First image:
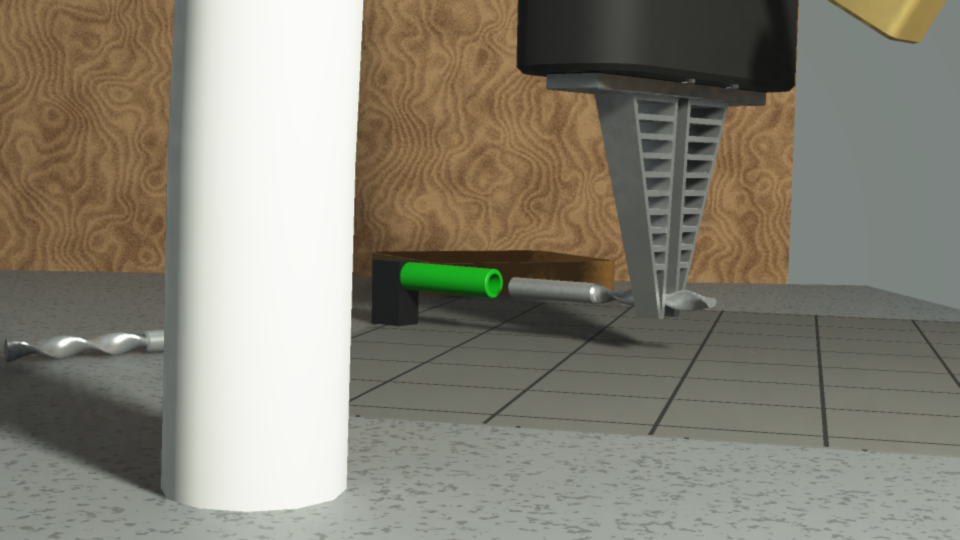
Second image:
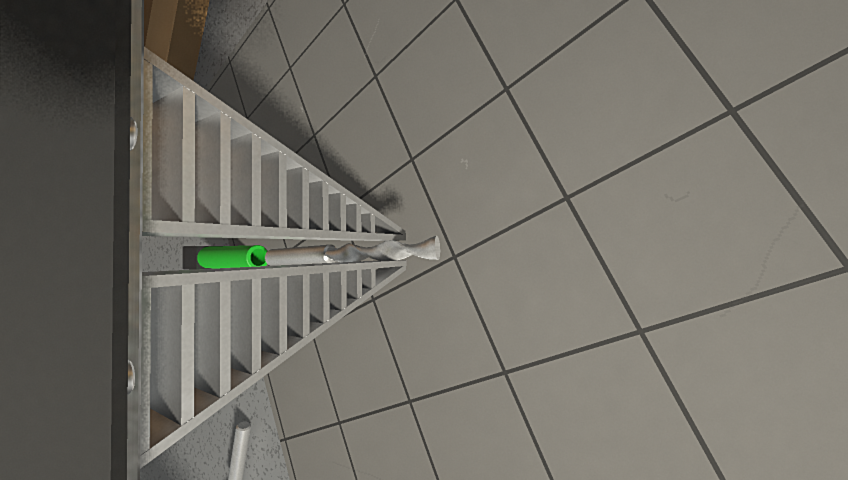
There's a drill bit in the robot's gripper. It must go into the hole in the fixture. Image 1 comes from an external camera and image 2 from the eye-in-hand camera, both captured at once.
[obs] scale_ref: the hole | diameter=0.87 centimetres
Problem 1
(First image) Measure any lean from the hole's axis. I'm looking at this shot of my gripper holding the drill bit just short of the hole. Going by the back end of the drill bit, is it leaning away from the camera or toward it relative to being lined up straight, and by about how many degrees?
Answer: Away from the camera, 2°
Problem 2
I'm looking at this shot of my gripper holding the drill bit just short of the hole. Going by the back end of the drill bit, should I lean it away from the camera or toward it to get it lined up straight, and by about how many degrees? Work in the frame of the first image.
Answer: Toward the camera, 2°
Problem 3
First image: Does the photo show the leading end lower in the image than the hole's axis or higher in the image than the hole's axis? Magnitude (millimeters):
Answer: 0.7 mm lower
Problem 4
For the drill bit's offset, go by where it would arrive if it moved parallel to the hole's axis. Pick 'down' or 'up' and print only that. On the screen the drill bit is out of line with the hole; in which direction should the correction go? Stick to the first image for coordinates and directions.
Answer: up
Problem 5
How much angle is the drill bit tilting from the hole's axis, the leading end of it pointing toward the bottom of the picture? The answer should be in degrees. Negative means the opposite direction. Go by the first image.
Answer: 1
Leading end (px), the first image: [512, 286]
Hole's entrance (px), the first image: [494, 283]
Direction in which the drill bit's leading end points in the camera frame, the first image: [-0.81, -0.06, 0.59]
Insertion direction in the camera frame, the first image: [-0.79, -0.07, 0.61]
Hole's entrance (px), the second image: [258, 257]
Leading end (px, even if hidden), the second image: [271, 257]
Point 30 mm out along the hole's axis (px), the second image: [297, 257]
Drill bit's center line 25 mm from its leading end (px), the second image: [305, 255]
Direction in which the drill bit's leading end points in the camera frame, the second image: [-0.84, 0.06, 0.53]
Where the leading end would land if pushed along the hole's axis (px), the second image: [259, 257]
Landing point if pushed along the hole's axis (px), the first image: [494, 285]
